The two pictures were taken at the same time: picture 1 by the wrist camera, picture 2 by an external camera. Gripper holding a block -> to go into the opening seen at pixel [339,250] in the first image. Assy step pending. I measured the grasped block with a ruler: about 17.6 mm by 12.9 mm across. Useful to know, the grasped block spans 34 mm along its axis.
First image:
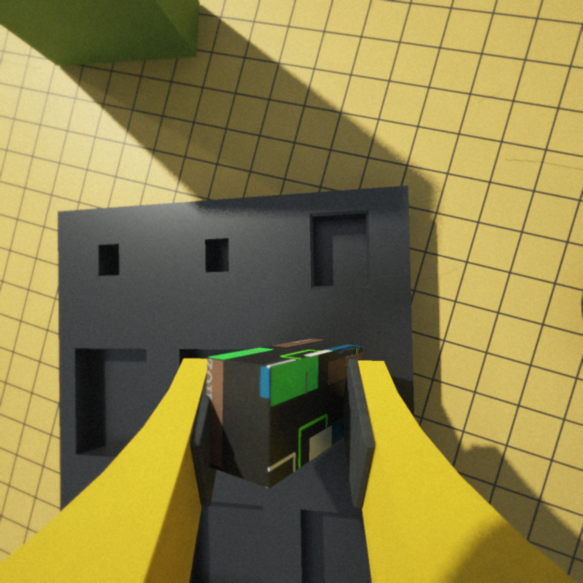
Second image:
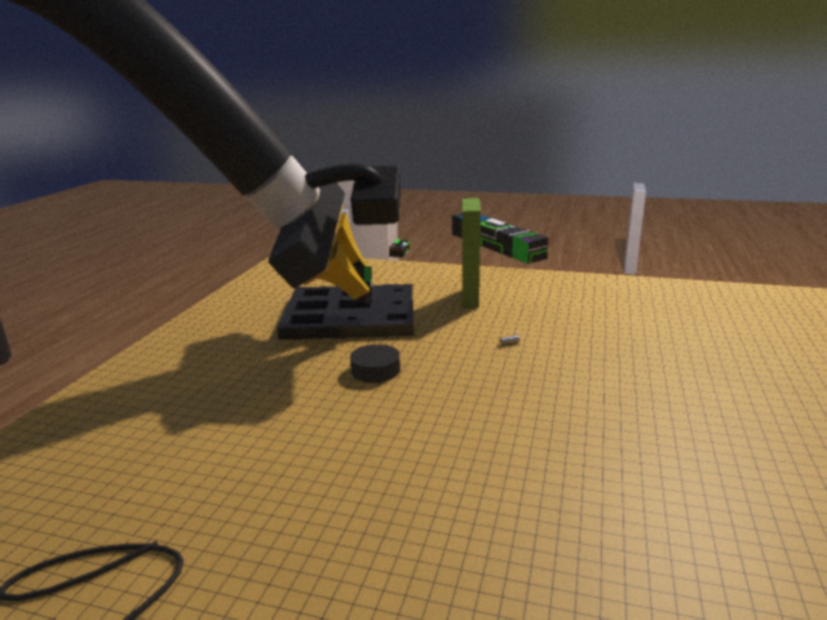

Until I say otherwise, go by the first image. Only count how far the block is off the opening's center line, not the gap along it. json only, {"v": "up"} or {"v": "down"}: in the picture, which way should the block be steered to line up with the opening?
{"v": "up"}
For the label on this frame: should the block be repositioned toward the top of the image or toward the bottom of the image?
Top
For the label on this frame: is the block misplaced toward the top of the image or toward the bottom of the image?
Bottom
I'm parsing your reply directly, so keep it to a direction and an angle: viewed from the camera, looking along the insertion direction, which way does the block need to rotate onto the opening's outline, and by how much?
counterclockwise 2°
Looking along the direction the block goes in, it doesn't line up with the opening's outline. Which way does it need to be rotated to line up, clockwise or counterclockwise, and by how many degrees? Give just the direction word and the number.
counterclockwise 2
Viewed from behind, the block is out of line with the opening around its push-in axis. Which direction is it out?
Clockwise
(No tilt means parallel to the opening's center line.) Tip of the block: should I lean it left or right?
Left.
